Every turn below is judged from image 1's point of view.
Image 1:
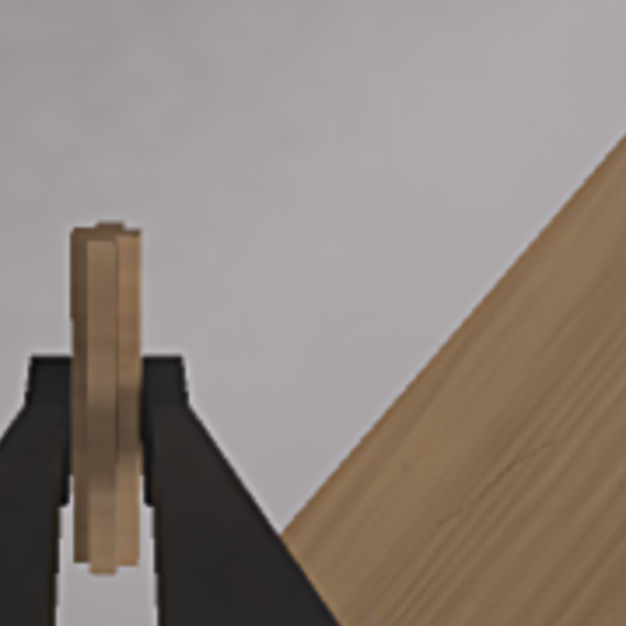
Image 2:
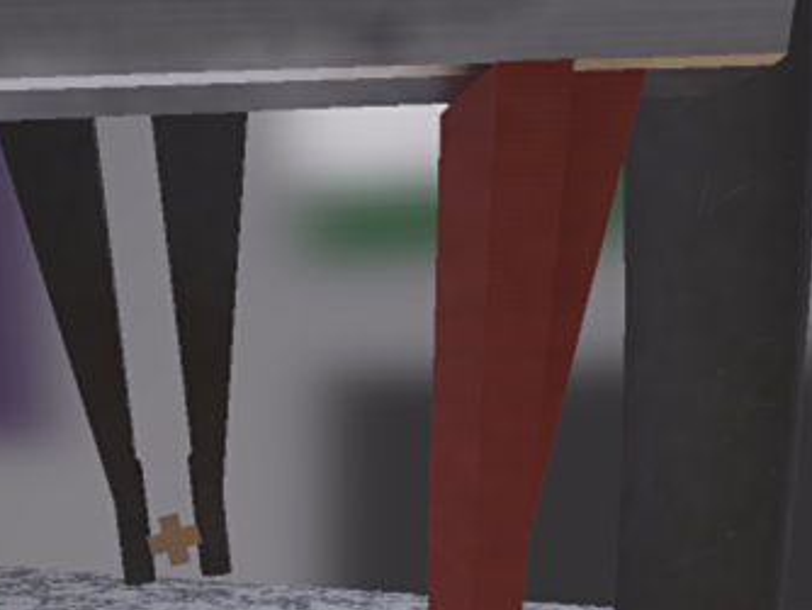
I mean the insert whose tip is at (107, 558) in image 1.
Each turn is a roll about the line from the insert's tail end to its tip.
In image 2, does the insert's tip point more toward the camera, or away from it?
toward
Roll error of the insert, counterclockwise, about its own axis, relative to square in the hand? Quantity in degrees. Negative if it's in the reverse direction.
-8
